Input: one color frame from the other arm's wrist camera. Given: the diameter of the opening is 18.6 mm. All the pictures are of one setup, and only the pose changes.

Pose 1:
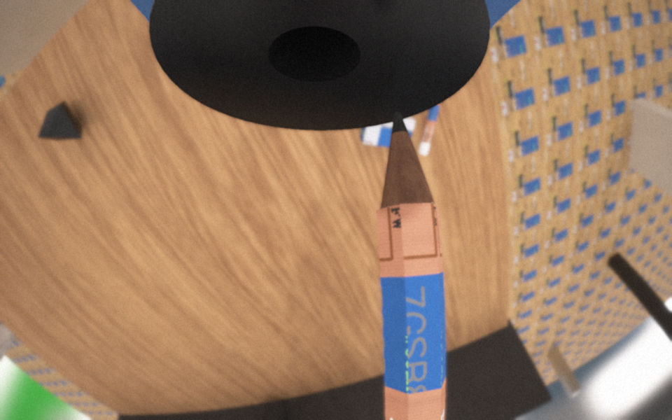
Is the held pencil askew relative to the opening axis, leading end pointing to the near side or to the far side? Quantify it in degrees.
1° to the near side

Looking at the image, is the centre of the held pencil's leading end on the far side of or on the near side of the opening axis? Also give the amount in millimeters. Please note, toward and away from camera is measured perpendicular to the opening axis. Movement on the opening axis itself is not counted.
0 mm

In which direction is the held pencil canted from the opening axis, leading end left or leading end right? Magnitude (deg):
3° left

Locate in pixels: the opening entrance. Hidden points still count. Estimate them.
(314, 57)

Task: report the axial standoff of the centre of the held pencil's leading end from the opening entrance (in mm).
13

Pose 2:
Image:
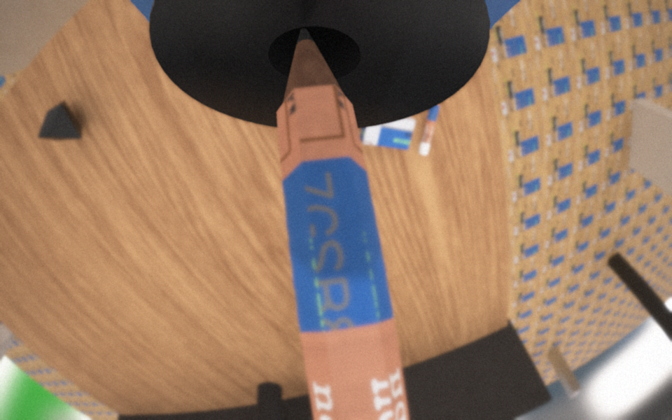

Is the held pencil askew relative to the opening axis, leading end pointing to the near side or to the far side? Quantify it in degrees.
8° to the far side

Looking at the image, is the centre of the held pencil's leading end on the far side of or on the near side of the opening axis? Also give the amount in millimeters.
9 mm to the near side

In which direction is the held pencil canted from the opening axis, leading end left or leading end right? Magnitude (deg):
7° left

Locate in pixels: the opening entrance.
(314, 57)

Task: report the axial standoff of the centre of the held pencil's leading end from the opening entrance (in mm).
1

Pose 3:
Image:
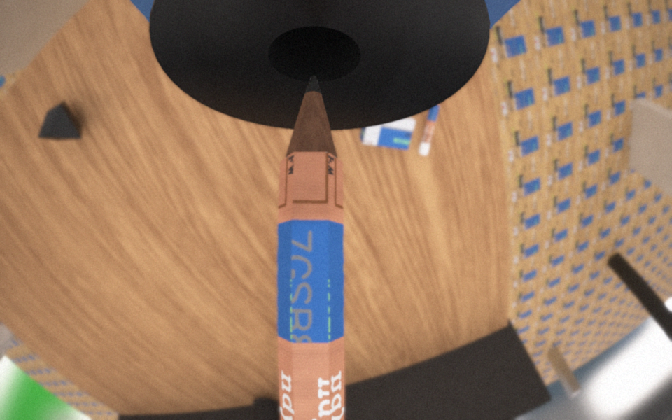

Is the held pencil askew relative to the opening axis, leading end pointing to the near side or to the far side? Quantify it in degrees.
0°

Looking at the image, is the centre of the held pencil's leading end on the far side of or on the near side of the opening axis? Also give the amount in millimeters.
0 mm

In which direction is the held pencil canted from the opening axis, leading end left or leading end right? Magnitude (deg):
0°

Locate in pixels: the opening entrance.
(314, 57)

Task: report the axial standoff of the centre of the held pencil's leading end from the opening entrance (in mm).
5

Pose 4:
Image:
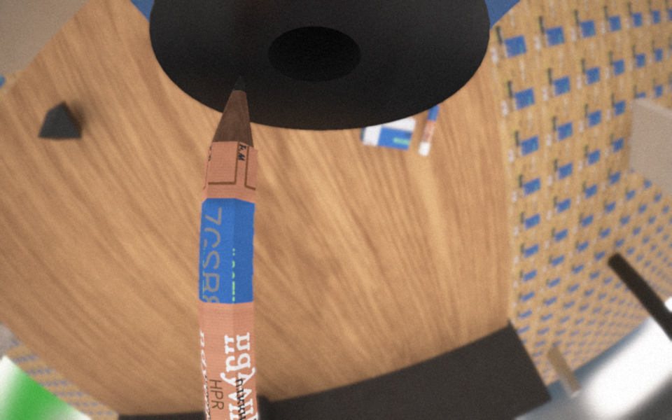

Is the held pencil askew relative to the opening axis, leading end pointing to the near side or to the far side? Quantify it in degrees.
1° to the near side

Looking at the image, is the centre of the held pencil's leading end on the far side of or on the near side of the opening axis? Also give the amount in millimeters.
9 mm to the far side

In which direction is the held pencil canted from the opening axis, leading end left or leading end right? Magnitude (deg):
0°

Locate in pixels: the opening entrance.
(314, 57)

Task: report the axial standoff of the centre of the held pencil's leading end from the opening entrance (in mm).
0

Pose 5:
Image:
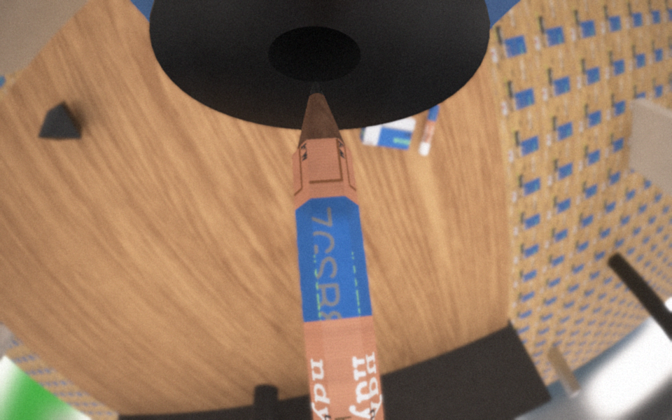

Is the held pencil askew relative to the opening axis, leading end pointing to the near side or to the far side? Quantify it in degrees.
10° to the far side

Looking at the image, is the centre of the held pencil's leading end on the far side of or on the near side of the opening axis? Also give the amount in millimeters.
6 mm to the far side

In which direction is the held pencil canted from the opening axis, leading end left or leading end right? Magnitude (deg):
5° left

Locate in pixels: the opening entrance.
(314, 57)

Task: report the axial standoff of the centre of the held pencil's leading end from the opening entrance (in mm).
3

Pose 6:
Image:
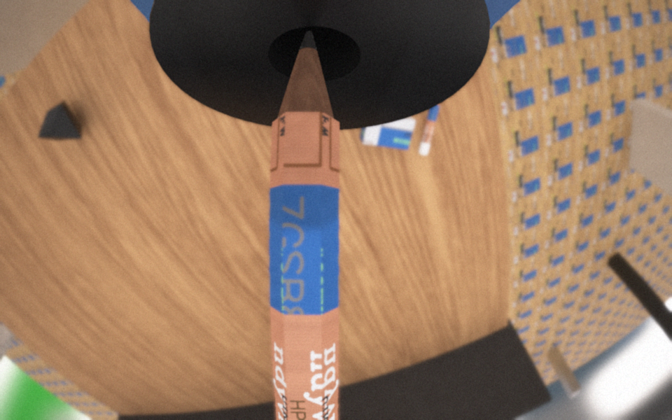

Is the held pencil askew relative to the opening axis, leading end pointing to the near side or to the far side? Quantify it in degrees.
8° to the near side

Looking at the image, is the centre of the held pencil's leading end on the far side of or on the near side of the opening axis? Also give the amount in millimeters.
8 mm to the near side

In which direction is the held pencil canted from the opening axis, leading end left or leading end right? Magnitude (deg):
0°

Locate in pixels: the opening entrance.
(314, 57)

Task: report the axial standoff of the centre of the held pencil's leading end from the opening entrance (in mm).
0

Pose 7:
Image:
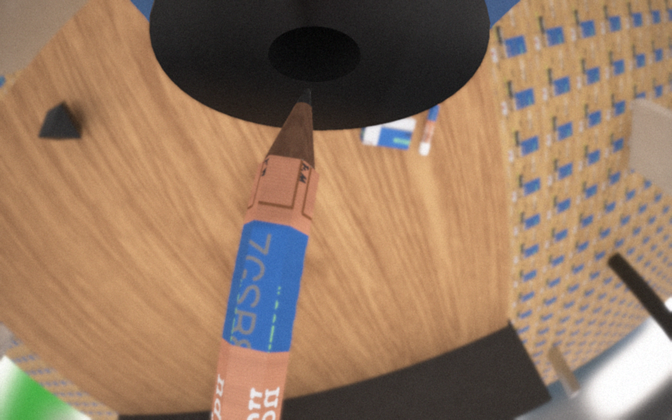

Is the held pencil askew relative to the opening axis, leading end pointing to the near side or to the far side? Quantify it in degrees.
6° to the far side

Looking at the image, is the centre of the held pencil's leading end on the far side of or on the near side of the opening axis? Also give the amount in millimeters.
2 mm to the far side

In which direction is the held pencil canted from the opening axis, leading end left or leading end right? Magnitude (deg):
9° right

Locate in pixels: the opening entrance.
(314, 57)

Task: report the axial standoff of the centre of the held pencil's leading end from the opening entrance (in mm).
7

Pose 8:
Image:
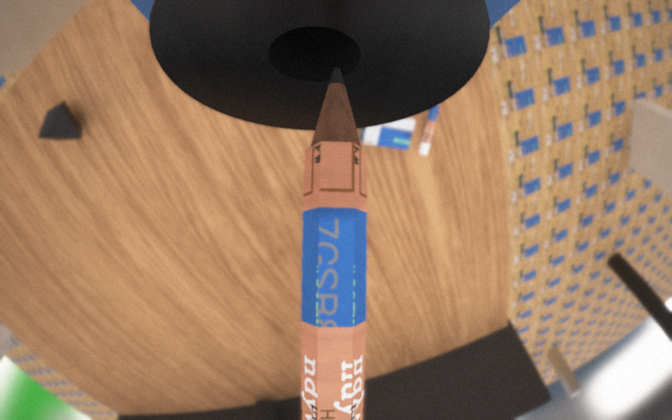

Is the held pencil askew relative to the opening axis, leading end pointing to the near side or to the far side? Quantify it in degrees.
2° to the near side

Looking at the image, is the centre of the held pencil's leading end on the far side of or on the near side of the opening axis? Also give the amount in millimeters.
0 mm

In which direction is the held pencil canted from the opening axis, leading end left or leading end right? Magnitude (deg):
1° right

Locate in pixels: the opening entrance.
(314, 57)

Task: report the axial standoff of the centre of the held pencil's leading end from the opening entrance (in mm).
3
